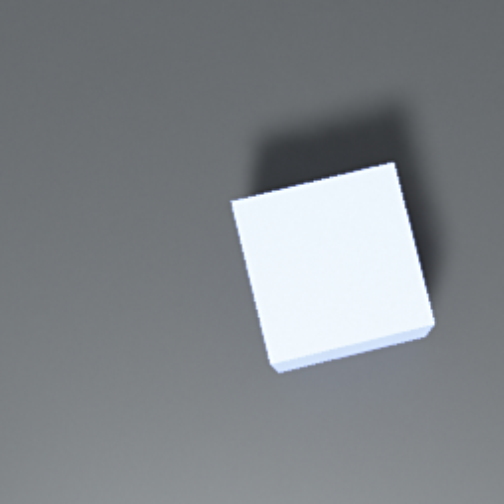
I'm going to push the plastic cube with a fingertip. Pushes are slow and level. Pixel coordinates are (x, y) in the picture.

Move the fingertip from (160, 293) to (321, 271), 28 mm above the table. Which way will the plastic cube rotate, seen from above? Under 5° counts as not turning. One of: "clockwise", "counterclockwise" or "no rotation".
no rotation
